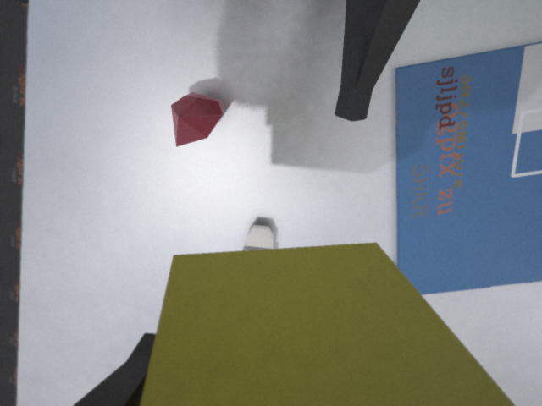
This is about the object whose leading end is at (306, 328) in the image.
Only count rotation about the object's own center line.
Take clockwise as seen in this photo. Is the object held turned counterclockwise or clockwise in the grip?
Counterclockwise
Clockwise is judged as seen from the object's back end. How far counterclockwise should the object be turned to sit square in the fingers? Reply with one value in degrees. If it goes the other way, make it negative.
14
